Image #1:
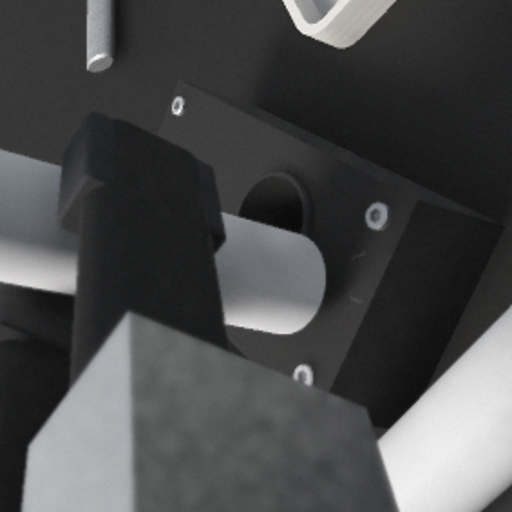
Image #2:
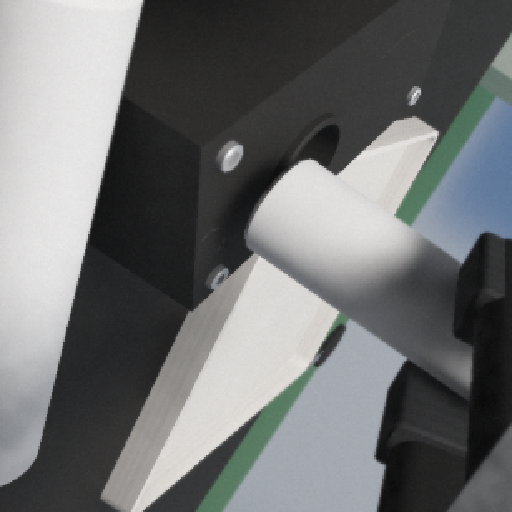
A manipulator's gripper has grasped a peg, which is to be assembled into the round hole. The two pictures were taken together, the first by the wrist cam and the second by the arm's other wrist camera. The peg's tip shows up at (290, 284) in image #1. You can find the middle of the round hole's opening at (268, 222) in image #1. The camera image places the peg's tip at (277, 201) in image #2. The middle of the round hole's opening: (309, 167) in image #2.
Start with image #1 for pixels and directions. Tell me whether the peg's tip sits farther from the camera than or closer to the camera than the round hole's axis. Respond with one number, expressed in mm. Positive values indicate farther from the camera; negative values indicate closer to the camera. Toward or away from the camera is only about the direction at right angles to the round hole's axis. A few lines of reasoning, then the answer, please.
Image #1: leading end at (290, 284), round hole at (268, 222)
Image #2: leading end at (277, 201), round hole at (309, 167)
Let g be the gap along the axis, d the offset away from image #1's camera, and s the offset downward in image #1
s ≈ 10.3 mm
In image #1 it looks -6.4 mm out along the axis: 0.75 g + 0.66 d - 0.03 s = -6.4
In image #2 it looks 7.7 mm across the axis (down is positive): -0.92 d - 0.4 s = 7.7
Solving: g = 3.2 mm, d = -12.8 mm
Final answer: -12.8
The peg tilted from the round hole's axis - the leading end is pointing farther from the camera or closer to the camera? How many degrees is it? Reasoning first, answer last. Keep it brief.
Leading end at (290, 284)
50 mm back along its center line: (53, 228)
If it were straight, that would be at (48, 236)
The difference has a component of 2.9 px closer to the camera
At about 3.04 px/mm, that's 2.9 / 3.04 = 1.0 mm
Its rear end leans asin(1.0 / 50) = 1° that way, so its leading end points farther from the camera
Final answer: farther, 1°
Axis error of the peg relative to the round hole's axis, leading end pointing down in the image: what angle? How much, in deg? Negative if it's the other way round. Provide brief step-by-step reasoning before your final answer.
Leading end at (290, 284)
50 mm back along its center line: (53, 228)
If it were straight, that would be at (48, 236)
The difference has a component of 9.3 px up in the image
At about 6.73 px/mm, that's 9.3 / 6.73 = 1.4 mm
Its rear end leans asin(1.4 / 50) = 2° that way, so its leading end points down in the image
Final answer: +2
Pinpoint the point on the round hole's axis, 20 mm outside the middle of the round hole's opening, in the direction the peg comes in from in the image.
(188, 203)
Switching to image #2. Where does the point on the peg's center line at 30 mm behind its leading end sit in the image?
(425, 303)
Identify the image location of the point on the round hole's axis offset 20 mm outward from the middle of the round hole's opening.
(399, 226)
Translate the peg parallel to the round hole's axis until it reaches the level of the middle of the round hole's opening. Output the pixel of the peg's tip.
(261, 190)
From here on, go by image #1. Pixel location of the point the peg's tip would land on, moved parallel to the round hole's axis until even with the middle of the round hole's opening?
(303, 286)
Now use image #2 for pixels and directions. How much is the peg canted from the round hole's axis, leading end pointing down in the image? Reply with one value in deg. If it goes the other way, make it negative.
-2
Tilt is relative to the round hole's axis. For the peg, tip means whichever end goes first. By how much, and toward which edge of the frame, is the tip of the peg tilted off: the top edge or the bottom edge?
2° toward the top edge
